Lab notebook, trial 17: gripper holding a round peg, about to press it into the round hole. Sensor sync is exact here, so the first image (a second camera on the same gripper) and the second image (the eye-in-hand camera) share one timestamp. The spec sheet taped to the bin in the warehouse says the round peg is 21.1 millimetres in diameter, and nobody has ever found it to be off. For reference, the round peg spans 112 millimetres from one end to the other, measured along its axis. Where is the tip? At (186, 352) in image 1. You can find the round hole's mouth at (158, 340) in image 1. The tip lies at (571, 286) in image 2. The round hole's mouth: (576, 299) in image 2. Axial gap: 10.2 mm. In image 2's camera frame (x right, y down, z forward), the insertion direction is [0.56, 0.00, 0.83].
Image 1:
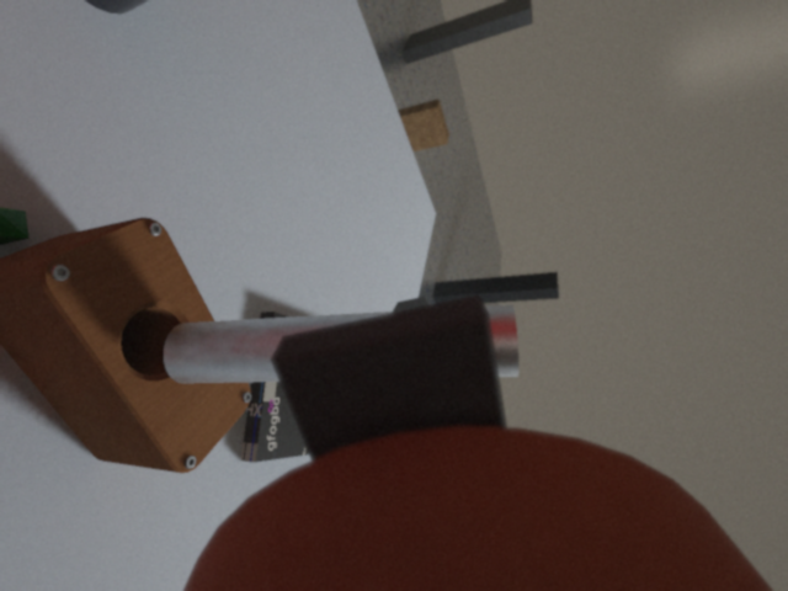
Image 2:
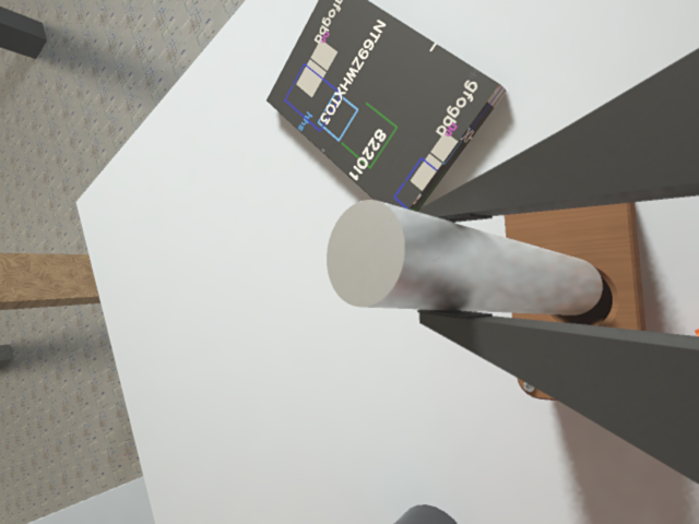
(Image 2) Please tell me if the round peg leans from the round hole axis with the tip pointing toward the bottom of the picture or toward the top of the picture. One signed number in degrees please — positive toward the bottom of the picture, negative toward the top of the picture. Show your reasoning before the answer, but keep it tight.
Tip at (571, 286)
50 mm back along its center line: (508, 276)
If it were straight, that would be at (541, 293)
The difference has a component of 16.2 px toward the top of the picture
At about 3.5 px/mm, that's 16.2 / 3.5 = 4.6 mm
Its rear end leans asin(4.6 / 50) = 5° that way, so its tip points toward the bottom of the picture
Answer: +5
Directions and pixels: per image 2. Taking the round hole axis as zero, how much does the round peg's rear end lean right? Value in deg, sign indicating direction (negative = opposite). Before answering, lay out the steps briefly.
Tip at (571, 286)
50 mm back along its center line: (508, 276)
If it were straight, that would be at (541, 293)
The difference has a component of 33.3 px left
At about 3.63 px/mm, that's 33.3 / 3.63 = 9.2 mm
Its rear end leans asin(9.2 / 50) = 11° that way, so its tip points right
Answer: -11
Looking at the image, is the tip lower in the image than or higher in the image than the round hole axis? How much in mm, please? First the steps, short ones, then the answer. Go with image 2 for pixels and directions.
Tip at (571, 286), round hole at (576, 299)
Gap along the axis ≈ 10.2 mm
Pushed straight in, it lands at (575, 285)
Its miss has a component of 14.0 px toward the top of the picture
Scale that way ≈ 2.57 px/mm
Offset = 14.0 / 2.57 = 5.4 mm
Answer: 5.4 mm higher
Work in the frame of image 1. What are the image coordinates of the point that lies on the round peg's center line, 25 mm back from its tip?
(250, 350)
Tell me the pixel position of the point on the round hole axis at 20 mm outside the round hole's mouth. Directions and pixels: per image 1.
(199, 339)
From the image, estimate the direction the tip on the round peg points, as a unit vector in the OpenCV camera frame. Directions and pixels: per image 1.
[-0.98, 0.06, 0.21]
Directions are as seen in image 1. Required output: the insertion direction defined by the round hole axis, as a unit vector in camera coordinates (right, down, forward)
[-0.91, 0.07, 0.40]
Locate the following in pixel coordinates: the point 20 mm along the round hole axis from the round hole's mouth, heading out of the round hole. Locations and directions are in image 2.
(567, 302)
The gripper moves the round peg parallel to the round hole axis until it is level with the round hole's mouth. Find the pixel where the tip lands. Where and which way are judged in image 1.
(166, 353)
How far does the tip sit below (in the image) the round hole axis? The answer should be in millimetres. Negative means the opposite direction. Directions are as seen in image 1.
+4.5
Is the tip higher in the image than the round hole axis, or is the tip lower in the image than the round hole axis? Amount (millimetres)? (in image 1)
4.5 mm lower
